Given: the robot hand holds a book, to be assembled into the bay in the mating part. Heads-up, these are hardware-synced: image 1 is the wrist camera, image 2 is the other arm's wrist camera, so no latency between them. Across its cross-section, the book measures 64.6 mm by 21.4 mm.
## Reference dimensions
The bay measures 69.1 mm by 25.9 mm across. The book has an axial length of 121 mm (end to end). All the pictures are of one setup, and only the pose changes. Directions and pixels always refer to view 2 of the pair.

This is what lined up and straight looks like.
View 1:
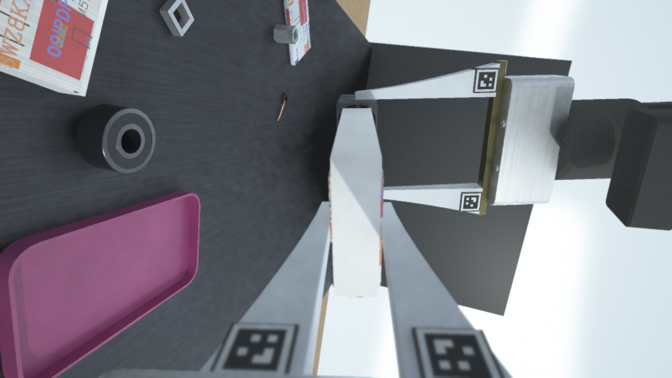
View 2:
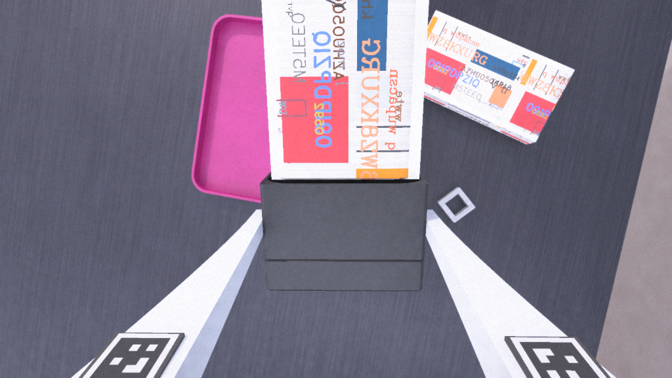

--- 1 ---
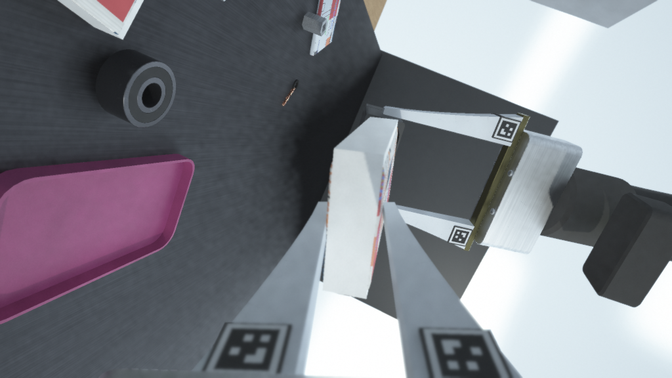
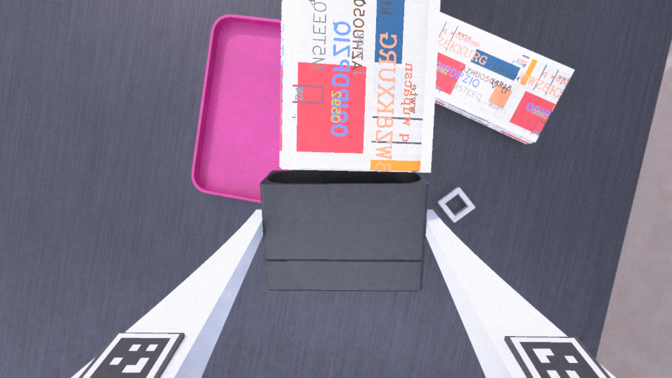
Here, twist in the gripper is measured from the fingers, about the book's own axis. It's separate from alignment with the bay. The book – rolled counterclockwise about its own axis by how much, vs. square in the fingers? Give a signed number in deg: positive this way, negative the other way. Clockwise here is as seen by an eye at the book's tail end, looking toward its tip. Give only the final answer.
-6

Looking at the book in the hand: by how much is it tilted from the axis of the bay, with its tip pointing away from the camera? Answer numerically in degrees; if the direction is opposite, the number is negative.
-9

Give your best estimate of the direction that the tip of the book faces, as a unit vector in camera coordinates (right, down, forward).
[-0.03, 0.99, 0.10]

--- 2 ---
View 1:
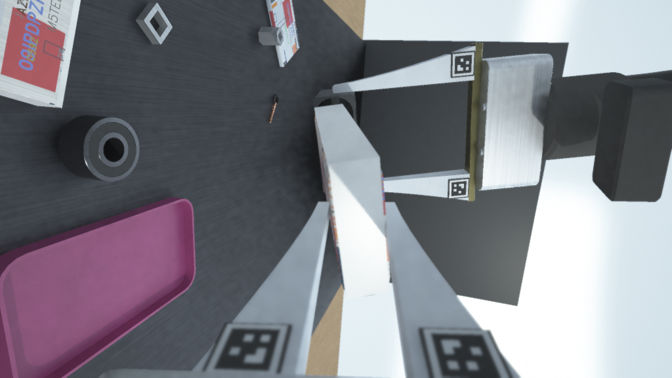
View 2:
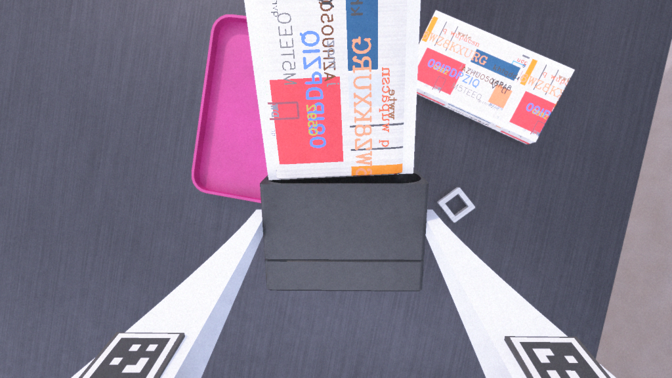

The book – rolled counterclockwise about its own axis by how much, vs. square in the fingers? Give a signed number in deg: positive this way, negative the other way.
5

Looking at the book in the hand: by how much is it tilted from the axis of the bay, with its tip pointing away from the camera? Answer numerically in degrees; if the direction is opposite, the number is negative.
9

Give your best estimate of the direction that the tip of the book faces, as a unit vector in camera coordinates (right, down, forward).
[0.05, 0.91, 0.40]

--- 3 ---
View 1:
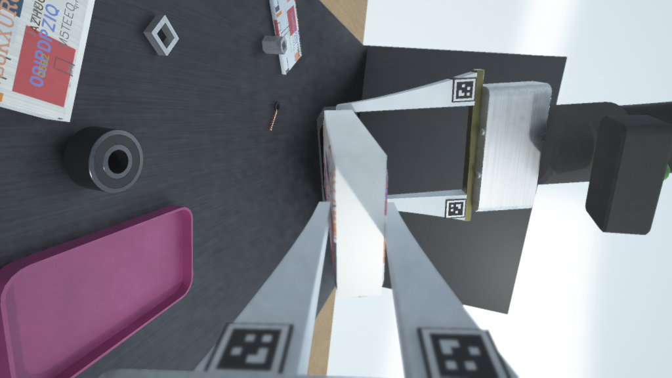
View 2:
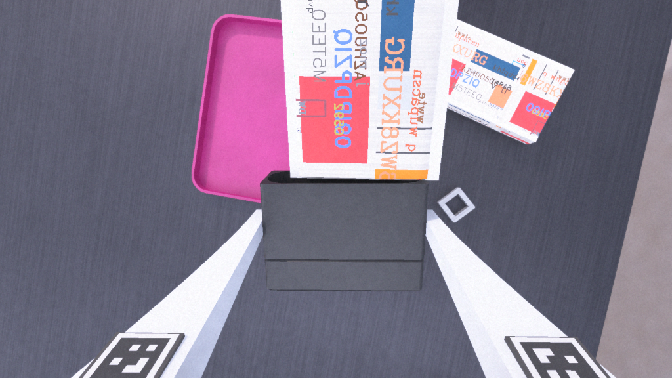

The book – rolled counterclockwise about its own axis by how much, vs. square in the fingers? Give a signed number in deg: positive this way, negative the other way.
-1

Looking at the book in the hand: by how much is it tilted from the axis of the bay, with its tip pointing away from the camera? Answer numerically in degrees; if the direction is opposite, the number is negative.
7

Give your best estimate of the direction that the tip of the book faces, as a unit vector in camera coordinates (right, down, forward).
[0.00, 0.93, 0.38]

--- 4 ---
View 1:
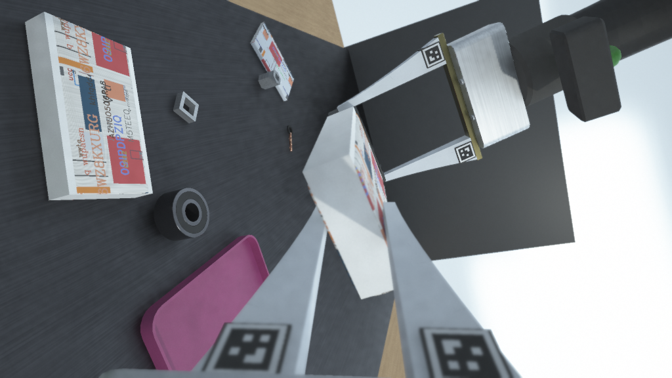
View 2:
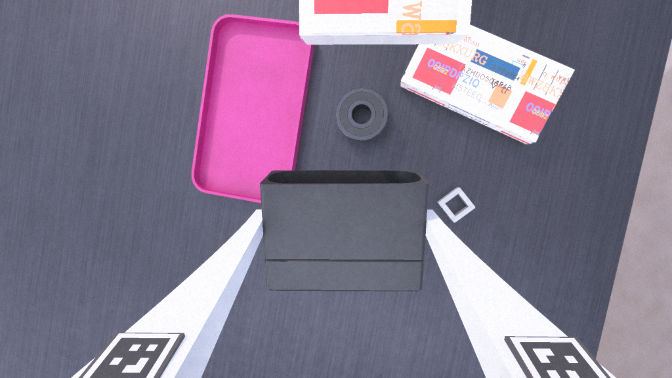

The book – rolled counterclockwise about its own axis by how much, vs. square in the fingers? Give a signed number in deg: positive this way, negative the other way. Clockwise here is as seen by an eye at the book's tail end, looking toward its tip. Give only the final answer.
21

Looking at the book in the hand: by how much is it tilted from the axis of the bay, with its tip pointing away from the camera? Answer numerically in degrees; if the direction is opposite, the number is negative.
-2

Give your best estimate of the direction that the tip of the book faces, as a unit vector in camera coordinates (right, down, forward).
[-0.01, 0.98, 0.22]
